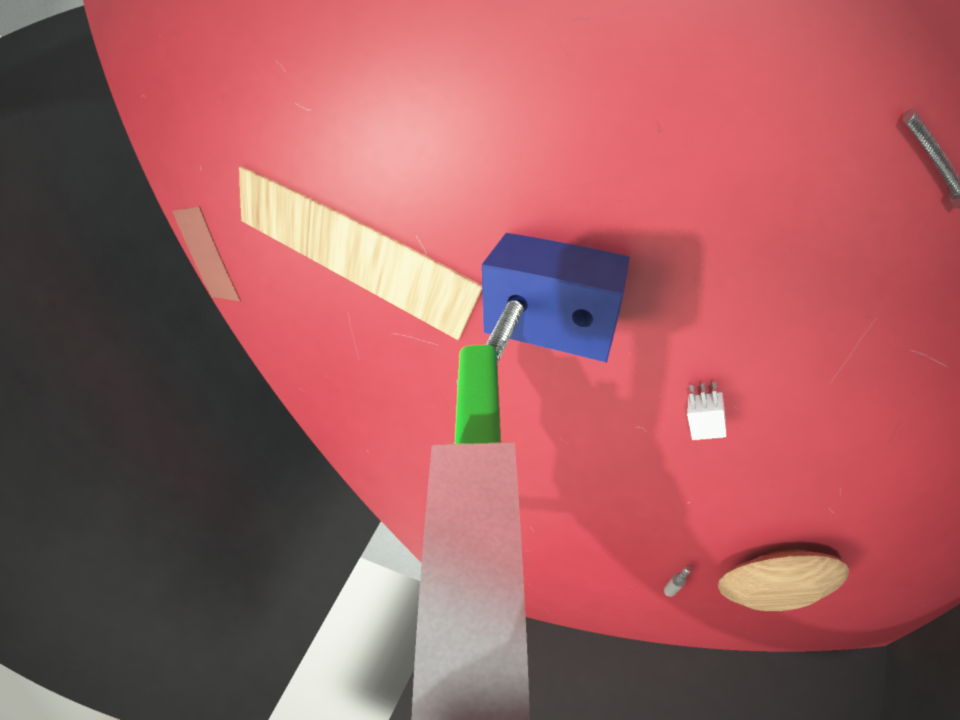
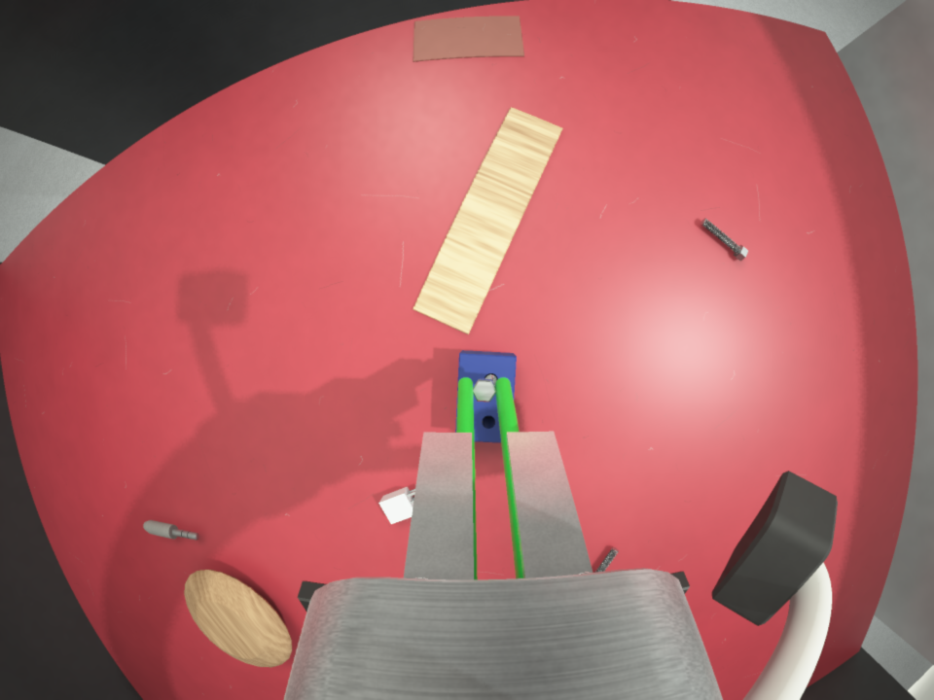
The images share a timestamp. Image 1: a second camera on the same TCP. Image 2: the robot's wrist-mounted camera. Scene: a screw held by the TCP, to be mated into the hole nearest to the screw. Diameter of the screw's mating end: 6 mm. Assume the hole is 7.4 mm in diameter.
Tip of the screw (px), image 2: [491, 380]
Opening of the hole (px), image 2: [491, 380]
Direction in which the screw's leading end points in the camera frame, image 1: [0.38, -0.72, 0.59]
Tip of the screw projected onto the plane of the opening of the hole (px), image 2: [491, 379]
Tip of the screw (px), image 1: [515, 306]
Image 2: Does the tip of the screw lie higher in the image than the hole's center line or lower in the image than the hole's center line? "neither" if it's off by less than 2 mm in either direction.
neither
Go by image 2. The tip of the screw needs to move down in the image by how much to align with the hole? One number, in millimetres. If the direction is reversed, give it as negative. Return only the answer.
0.1
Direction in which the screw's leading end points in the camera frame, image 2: [0.14, -0.05, 0.99]
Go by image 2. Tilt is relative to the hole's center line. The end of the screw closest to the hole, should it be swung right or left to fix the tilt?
It should be swung left.
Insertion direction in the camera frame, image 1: [0.37, -0.66, 0.66]
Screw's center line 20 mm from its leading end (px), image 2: [487, 385]
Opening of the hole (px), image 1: [517, 303]
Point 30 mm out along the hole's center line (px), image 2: [491, 389]
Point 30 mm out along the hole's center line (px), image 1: [486, 361]
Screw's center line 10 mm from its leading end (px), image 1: [505, 326]
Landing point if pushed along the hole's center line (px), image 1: [517, 303]
